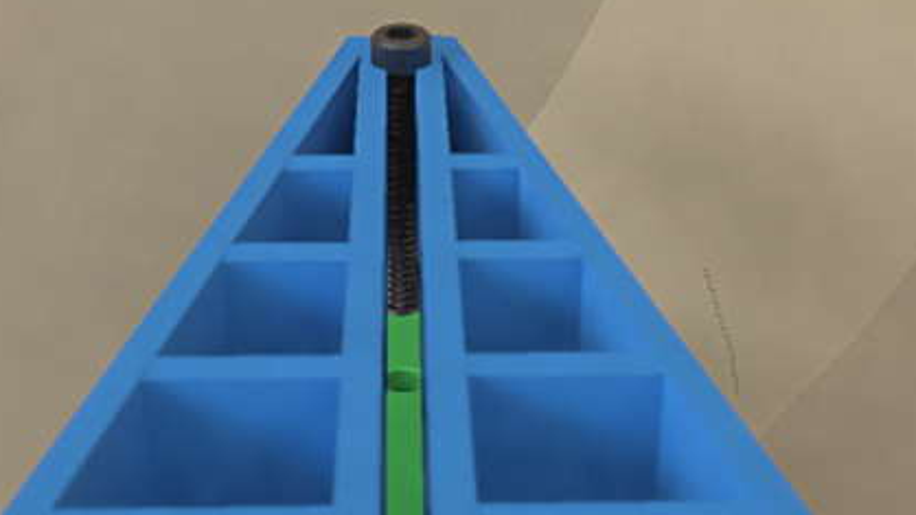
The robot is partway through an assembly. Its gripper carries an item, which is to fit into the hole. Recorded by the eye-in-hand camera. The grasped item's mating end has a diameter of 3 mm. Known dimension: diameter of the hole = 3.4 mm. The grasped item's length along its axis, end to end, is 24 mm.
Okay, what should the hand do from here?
It's lined up and straight, so guide it straight in.
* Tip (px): (402, 307)
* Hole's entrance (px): (403, 379)
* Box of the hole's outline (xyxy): [383, 368, 423, 391]
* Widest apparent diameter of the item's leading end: 35 px
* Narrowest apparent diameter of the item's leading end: 19 px
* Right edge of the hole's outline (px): (423, 379)
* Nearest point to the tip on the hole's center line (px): (402, 307)
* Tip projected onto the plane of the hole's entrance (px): (402, 379)
